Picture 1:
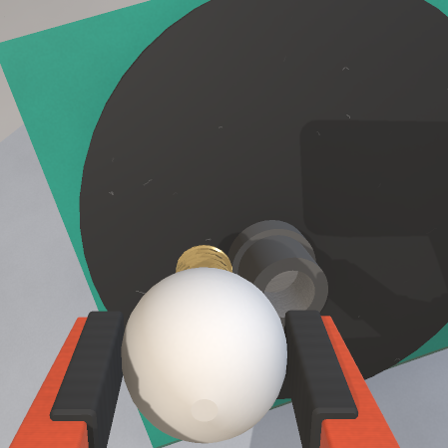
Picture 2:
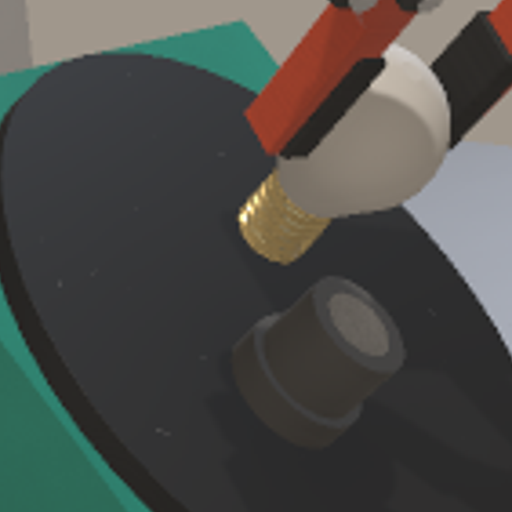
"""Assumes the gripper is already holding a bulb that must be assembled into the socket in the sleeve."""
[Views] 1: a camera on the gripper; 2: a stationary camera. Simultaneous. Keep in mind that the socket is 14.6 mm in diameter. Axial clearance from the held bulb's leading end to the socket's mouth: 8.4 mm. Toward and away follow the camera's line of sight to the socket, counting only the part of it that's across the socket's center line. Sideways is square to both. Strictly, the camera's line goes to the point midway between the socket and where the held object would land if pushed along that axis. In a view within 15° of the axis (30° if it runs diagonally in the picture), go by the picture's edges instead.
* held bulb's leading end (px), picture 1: (204, 269)
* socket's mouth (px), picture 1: (289, 294)
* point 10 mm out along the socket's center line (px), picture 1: (301, 314)
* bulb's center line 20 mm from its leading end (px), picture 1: (204, 315)
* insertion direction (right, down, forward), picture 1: [-0.16, -0.28, 0.95]
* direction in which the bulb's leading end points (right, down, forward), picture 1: [-0.01, -0.29, 0.96]
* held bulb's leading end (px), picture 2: (269, 233)
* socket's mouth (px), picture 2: (359, 324)
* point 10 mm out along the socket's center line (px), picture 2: (393, 292)
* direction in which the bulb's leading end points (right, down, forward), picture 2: [-0.56, 0.59, 0.58]
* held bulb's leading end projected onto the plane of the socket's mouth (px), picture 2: (240, 261)
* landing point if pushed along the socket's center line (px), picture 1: (199, 254)

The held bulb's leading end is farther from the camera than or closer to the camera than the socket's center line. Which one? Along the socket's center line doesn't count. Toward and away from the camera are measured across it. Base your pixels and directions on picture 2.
closer

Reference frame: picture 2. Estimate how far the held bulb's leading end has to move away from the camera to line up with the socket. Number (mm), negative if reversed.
16.1

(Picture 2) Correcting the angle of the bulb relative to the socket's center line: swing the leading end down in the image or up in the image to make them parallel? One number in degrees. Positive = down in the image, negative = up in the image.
-3.8

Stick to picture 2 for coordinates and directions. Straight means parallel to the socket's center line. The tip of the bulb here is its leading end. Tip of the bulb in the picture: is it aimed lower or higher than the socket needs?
lower

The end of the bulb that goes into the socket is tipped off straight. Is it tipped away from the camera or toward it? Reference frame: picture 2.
away

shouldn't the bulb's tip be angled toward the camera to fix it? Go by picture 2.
yes

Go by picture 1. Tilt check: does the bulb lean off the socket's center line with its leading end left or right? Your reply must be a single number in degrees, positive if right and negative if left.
7.8

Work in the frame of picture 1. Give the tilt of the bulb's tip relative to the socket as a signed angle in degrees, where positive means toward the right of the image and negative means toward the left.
+7.8°

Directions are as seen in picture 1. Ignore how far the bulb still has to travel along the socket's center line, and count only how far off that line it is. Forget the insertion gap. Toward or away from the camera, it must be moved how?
Away from the camera
